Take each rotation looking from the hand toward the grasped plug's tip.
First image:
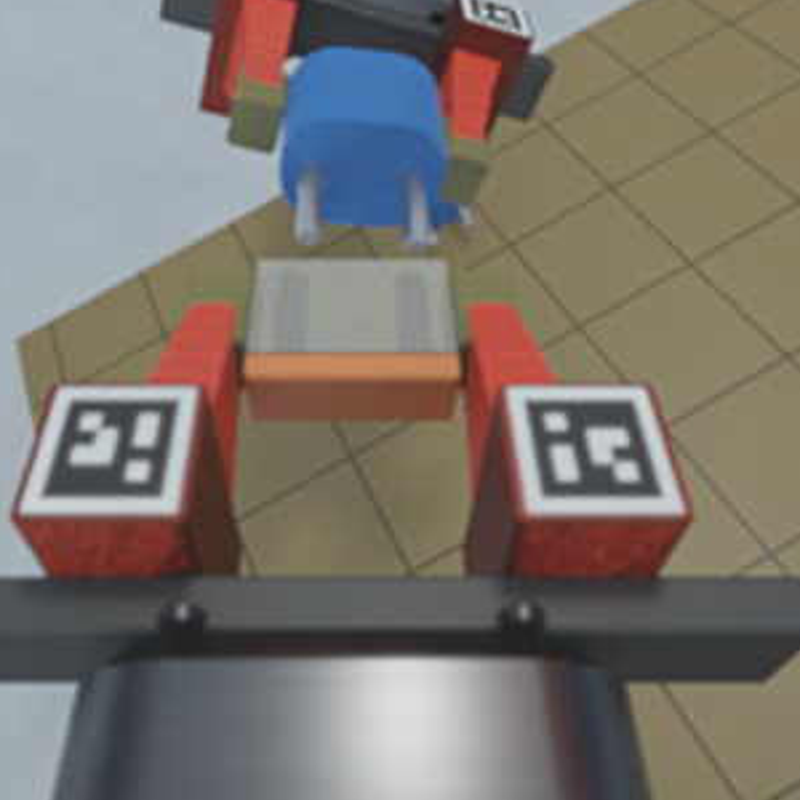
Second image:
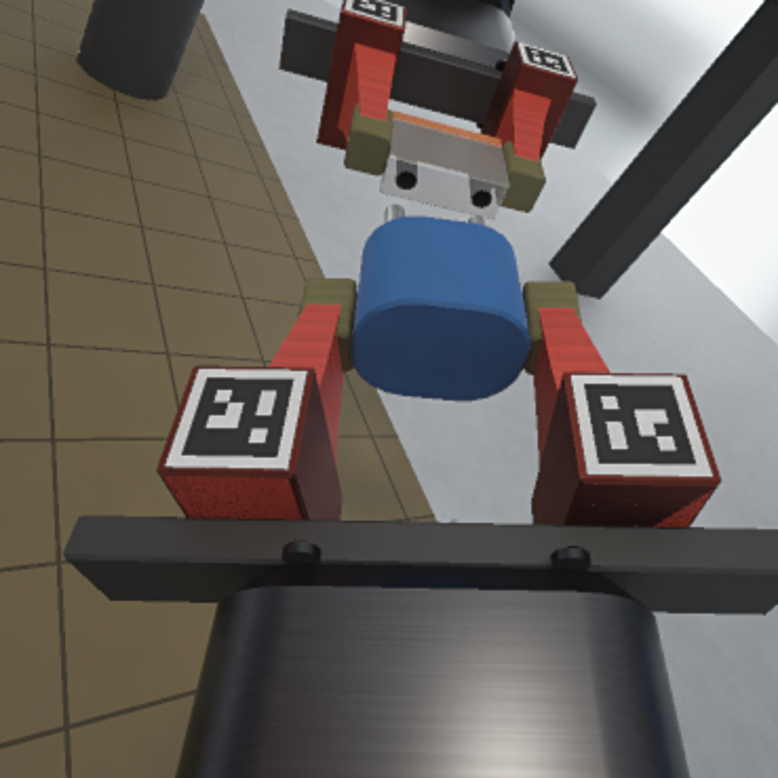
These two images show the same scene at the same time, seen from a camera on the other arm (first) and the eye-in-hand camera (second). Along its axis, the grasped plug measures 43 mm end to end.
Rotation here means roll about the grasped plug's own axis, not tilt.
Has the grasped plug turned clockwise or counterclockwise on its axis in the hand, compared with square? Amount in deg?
clockwise, 9°
